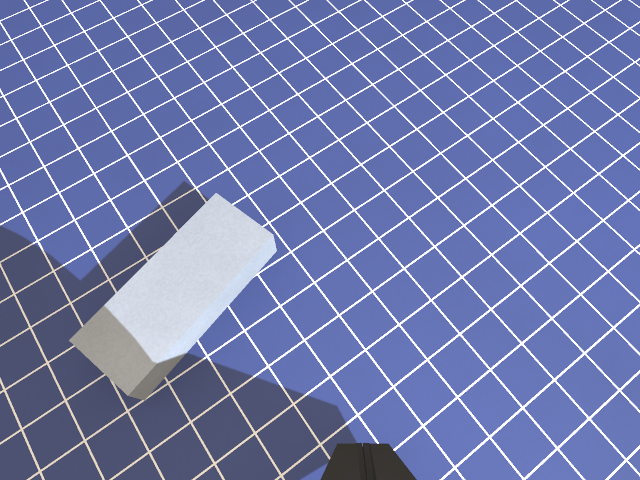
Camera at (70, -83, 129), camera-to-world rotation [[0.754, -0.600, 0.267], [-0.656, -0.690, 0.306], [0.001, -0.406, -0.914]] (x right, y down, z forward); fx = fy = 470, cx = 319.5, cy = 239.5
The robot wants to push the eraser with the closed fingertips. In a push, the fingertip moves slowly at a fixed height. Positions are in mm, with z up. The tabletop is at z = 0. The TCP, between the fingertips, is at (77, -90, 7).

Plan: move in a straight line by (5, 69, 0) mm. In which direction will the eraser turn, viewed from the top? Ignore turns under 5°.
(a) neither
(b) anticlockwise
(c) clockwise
b

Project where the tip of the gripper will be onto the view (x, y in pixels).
(208, 238)

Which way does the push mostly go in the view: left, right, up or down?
up

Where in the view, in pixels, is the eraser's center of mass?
(182, 291)

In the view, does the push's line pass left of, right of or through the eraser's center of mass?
Right of it
